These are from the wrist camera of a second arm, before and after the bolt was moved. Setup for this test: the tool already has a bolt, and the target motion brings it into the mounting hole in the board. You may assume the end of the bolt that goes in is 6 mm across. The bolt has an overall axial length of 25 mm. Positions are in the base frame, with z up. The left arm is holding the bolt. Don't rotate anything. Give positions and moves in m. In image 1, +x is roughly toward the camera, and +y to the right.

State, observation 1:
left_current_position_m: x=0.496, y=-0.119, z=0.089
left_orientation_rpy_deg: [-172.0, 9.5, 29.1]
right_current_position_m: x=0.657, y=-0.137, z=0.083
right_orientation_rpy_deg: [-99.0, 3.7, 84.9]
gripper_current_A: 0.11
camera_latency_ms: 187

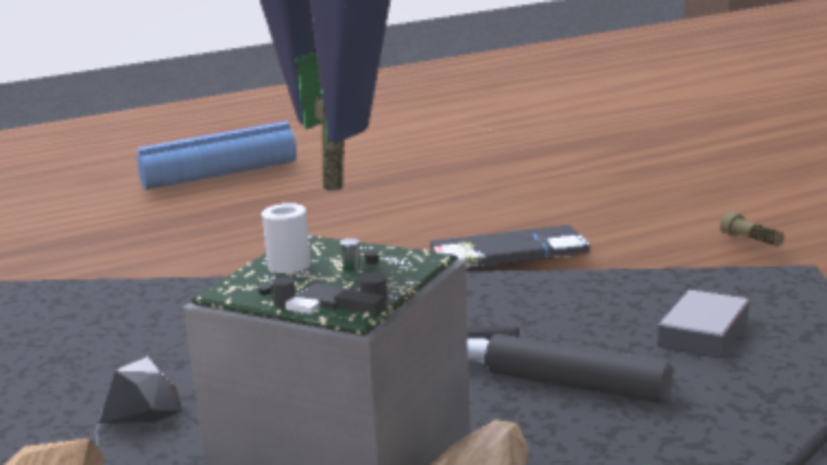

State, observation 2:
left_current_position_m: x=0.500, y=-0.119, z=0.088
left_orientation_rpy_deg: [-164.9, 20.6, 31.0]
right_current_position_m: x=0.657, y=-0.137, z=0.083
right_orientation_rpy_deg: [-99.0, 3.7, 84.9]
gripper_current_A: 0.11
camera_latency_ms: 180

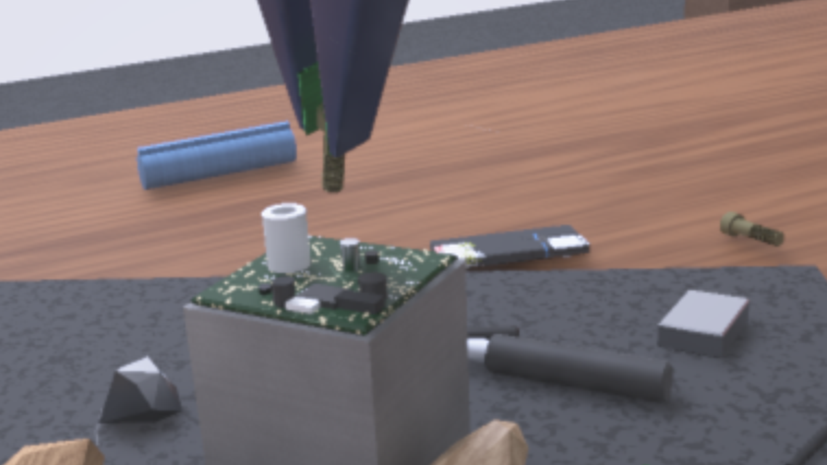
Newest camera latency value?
180 ms

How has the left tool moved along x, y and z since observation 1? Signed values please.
x=0.004, y=0.000, z=-0.001

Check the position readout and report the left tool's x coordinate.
0.500

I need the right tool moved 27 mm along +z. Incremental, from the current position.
x=0.000, y=0.000, z=0.027
